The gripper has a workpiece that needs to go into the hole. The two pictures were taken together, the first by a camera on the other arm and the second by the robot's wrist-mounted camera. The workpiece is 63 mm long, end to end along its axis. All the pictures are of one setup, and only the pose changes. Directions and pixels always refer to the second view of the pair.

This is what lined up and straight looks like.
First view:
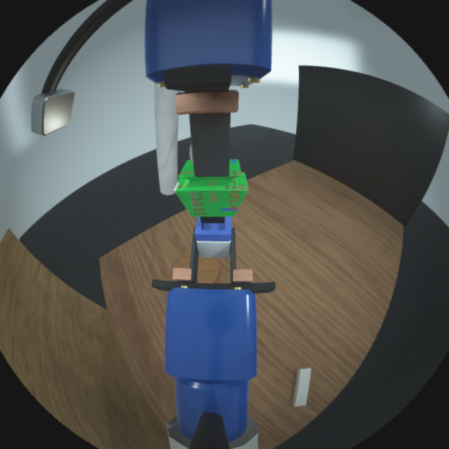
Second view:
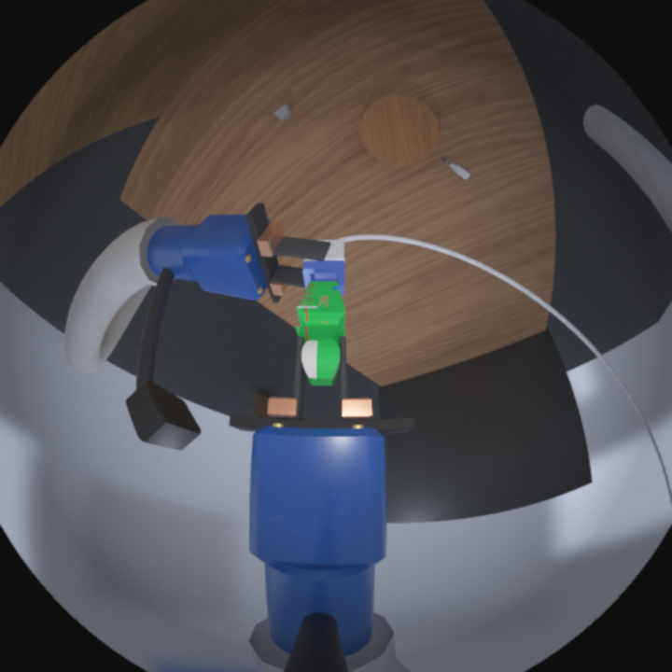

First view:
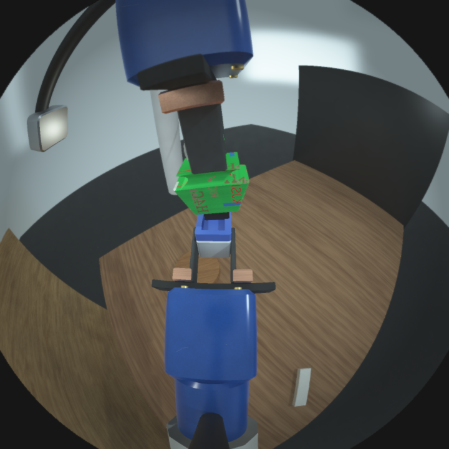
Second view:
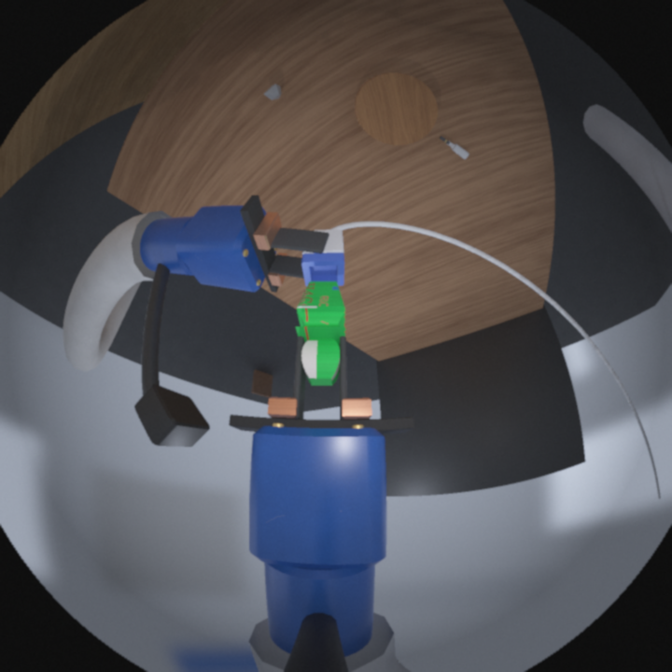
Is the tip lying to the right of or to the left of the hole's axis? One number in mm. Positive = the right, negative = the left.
0

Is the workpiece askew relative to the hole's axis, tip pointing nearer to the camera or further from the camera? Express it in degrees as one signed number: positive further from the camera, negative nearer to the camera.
6

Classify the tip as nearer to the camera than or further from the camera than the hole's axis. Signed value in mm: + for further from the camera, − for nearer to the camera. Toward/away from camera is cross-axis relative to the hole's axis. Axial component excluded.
3

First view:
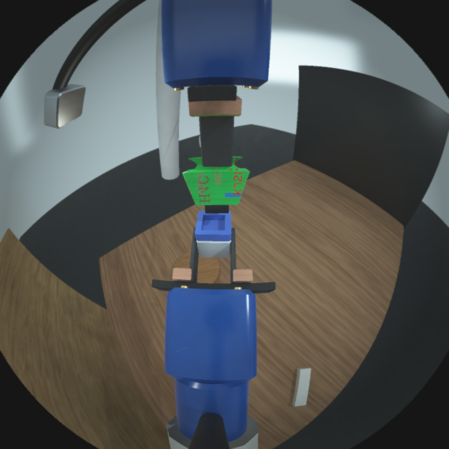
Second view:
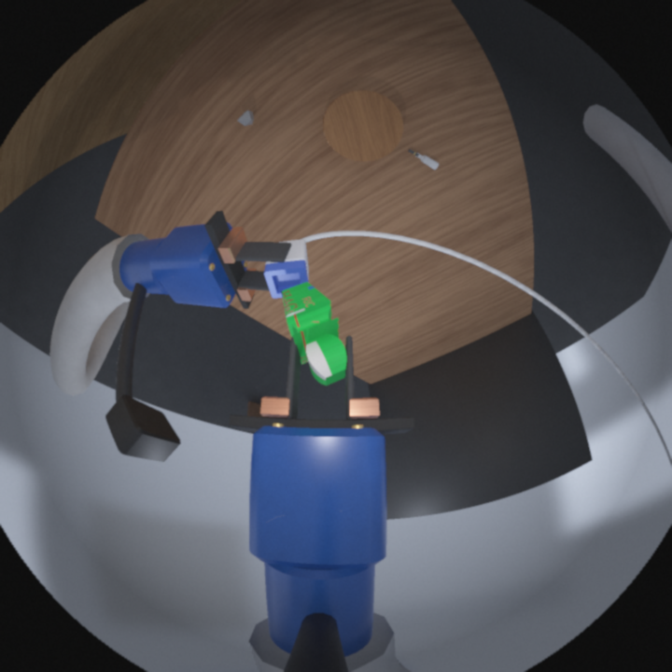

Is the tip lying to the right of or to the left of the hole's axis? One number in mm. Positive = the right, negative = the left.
5

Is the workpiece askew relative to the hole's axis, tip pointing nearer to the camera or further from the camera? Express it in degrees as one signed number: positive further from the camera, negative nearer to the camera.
4

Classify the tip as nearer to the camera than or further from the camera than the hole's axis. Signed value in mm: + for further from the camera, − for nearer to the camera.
2

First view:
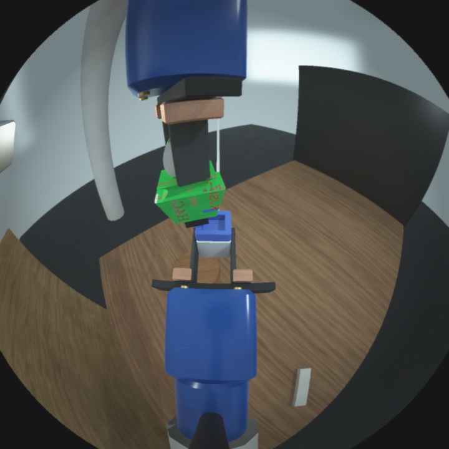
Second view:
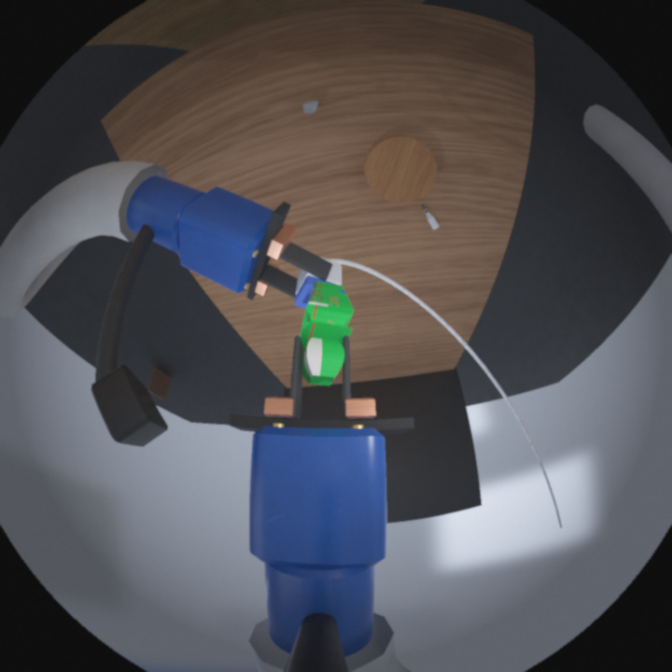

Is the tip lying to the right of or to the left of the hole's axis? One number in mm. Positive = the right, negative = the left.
5

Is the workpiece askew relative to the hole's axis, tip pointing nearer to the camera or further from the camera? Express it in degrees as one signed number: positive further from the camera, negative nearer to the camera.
4

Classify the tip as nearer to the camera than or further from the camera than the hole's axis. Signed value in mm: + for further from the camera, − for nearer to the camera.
-12

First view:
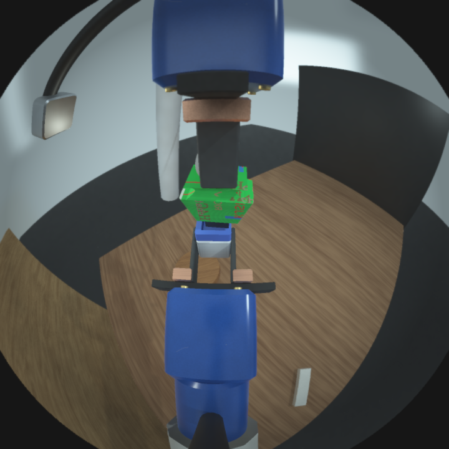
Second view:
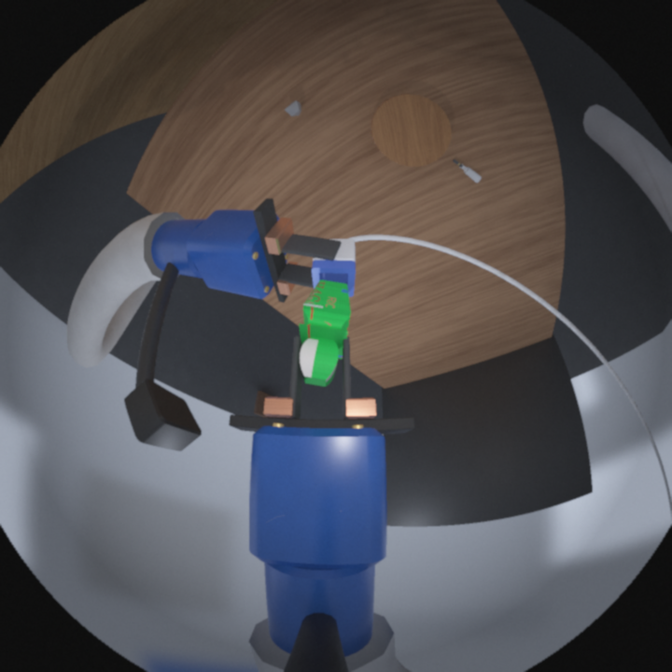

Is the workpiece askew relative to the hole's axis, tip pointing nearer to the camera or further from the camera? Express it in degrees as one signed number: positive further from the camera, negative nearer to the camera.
-1

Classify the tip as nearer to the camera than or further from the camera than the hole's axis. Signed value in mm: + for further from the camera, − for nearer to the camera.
4
